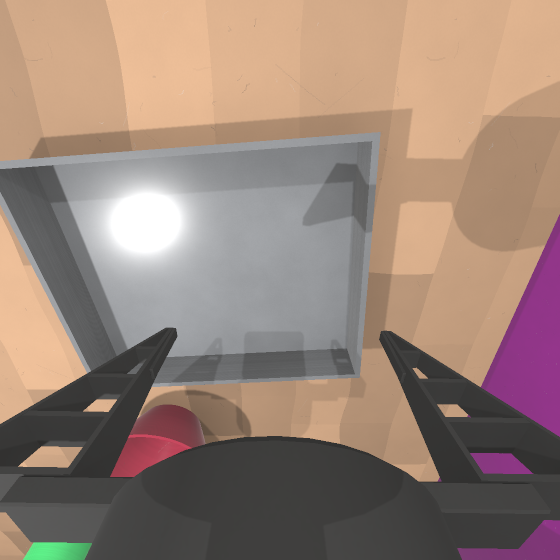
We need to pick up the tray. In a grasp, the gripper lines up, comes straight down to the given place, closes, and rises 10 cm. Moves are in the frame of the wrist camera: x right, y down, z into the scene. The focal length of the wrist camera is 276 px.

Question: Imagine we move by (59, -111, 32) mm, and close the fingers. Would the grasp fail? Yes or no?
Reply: Yes
